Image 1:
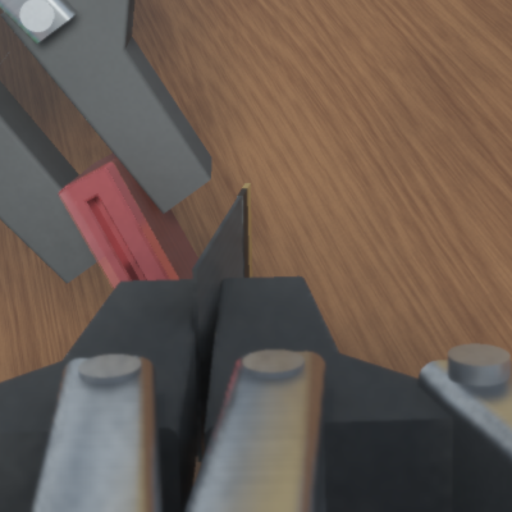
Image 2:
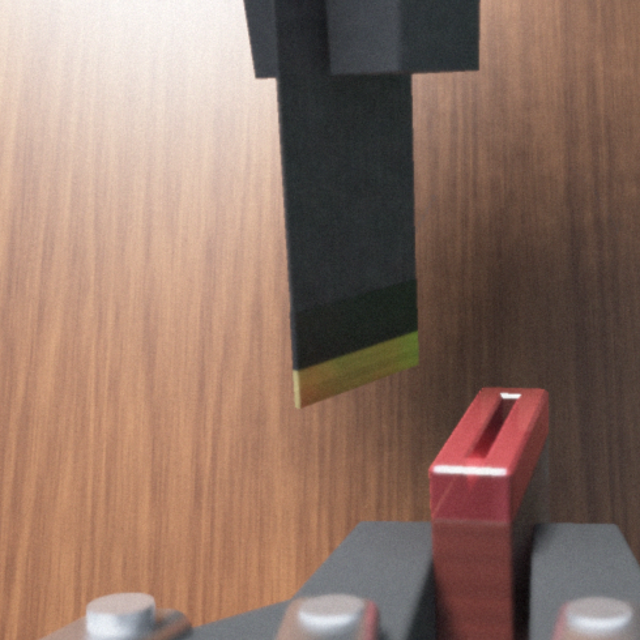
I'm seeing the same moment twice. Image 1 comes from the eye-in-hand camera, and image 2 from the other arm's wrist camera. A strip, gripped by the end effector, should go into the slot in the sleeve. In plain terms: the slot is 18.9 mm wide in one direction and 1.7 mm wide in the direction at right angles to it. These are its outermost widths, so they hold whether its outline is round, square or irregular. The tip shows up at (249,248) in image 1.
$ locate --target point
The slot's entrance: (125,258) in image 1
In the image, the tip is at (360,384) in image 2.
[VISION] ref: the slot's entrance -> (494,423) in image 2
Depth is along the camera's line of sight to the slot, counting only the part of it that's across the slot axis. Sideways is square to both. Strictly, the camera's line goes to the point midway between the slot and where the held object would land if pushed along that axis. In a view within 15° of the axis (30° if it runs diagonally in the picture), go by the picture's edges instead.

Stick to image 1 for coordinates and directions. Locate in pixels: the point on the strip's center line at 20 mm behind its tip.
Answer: (232,287)
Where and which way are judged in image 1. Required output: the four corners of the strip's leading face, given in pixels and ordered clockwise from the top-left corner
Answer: (245,183), (250,183), (253,313), (248,313)
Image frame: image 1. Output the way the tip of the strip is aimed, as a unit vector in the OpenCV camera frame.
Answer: [0.06, -0.11, 0.99]
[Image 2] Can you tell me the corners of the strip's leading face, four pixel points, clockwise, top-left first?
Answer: (295,407), (413,363), (418,364), (300,408)
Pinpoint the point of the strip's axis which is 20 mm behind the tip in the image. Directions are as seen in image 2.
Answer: (353,198)
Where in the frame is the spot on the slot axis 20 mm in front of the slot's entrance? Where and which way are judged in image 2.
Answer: (490,224)
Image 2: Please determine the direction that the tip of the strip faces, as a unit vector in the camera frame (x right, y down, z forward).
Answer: [-0.02, 0.94, 0.34]
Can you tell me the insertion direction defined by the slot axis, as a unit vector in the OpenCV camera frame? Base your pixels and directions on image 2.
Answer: [0.01, 0.95, 0.30]
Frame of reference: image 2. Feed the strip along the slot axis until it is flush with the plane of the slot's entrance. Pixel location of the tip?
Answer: (361,398)
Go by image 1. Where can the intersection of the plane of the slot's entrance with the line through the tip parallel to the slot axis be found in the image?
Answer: (249,245)
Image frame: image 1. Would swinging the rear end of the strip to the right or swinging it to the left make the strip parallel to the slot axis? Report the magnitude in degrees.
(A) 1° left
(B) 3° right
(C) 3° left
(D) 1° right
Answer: B
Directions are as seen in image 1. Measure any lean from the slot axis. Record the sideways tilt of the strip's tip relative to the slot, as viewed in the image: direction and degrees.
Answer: Right, 3°
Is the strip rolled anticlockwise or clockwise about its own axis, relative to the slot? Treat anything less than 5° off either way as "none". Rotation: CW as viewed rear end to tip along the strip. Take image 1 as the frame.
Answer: Clockwise
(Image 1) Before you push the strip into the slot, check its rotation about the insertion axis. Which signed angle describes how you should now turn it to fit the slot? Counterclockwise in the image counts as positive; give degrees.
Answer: +27°
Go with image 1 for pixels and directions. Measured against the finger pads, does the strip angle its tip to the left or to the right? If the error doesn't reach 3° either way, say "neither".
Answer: Right
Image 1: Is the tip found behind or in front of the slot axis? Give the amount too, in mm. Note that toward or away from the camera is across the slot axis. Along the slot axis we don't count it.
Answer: 8.5 mm in front
